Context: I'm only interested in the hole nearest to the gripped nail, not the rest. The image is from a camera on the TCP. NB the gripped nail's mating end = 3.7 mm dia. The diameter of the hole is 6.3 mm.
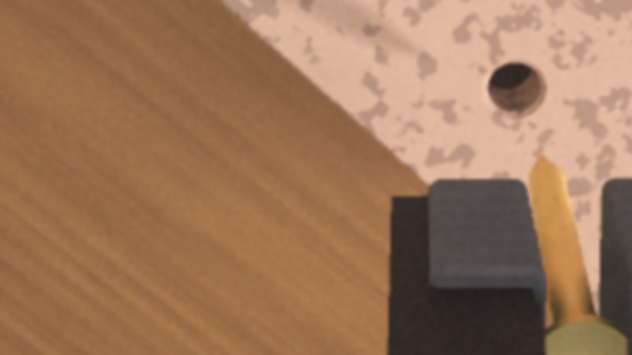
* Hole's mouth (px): (514, 89)
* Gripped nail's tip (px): (541, 156)
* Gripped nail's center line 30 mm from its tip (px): (572, 309)
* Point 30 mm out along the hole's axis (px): (554, 211)
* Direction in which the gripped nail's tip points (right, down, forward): [0.03, -0.21, 0.98]
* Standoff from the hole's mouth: 11.2 mm
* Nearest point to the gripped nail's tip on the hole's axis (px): (527, 128)
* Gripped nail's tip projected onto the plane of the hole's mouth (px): (527, 115)
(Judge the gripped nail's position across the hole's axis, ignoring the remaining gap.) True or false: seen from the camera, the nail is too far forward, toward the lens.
False
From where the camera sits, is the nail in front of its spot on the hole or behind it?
behind
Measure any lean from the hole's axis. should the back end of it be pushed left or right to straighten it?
right
